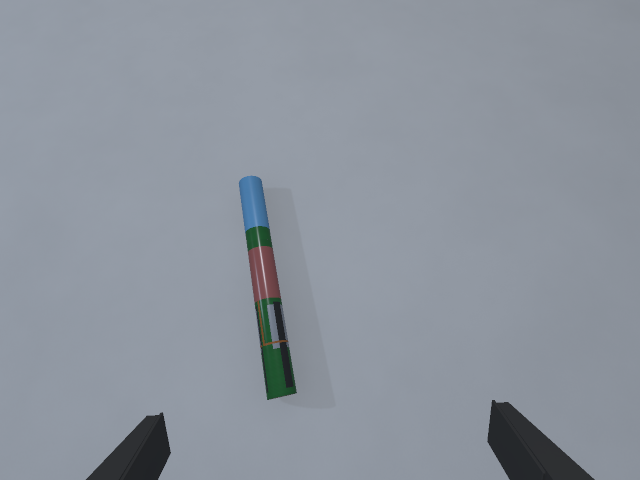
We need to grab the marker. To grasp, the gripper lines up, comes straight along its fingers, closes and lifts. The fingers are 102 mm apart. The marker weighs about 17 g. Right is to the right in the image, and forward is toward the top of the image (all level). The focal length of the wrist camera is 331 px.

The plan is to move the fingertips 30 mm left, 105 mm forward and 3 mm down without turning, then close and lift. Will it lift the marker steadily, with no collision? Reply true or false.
false
